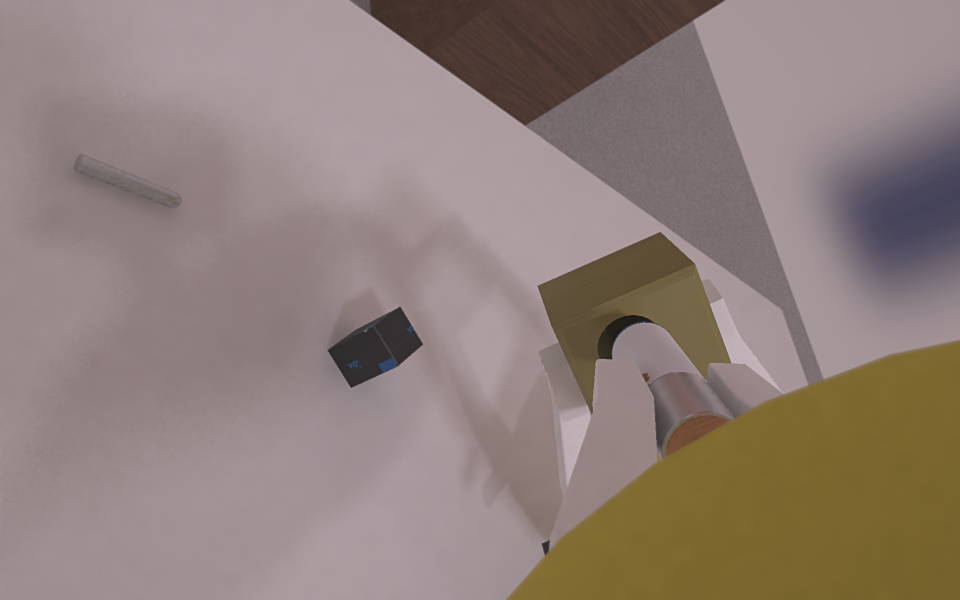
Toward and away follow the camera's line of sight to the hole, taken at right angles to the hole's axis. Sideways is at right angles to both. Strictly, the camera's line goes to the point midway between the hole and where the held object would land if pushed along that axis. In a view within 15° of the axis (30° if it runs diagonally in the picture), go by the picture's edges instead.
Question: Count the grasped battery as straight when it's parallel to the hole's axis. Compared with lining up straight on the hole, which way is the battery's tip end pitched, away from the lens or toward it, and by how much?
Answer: Away from the lens, 5°
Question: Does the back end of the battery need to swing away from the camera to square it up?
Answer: Yes
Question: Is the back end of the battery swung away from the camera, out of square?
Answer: No
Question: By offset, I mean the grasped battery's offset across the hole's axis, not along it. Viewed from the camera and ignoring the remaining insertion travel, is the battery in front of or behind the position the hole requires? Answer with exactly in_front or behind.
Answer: in_front
